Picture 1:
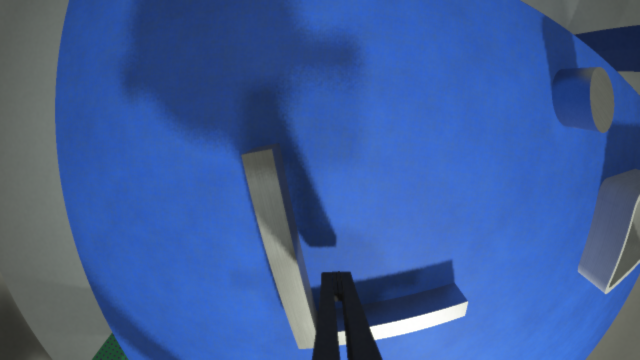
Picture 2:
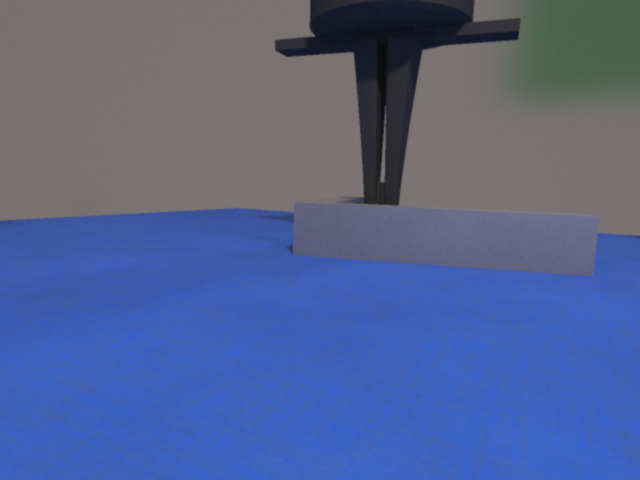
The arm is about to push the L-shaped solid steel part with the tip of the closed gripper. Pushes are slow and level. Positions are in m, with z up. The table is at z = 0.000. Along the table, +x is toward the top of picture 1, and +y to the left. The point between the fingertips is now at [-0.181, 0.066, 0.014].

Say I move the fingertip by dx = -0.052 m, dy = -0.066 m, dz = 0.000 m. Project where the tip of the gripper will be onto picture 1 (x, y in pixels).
[422, 324]

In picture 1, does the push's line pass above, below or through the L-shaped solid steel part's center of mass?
Above it

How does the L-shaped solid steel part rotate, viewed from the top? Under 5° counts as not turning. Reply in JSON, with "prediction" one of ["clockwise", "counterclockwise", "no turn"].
{"prediction": "clockwise"}
